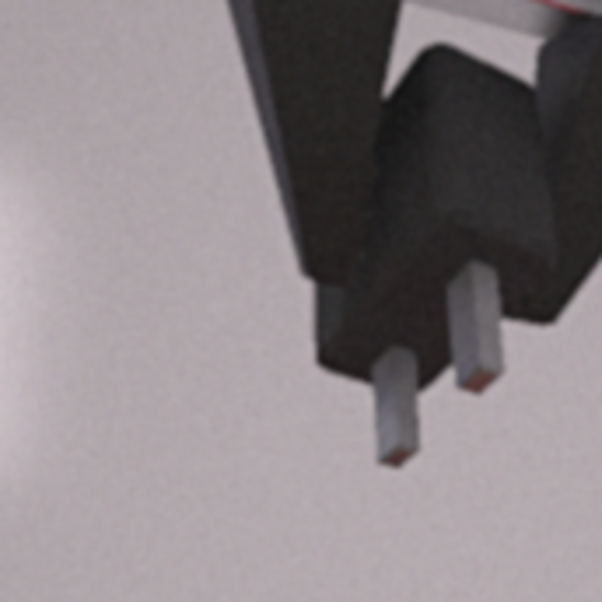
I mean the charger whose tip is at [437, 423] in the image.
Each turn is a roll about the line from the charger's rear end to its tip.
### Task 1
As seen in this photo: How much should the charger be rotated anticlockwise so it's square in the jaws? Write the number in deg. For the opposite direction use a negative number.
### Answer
14
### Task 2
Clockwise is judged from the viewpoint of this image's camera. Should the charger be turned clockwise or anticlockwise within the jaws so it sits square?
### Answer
anticlockwise
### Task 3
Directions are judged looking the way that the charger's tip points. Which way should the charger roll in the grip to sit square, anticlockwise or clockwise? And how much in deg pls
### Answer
clockwise, 14°
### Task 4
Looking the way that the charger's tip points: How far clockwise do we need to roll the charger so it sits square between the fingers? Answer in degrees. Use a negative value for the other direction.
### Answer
14
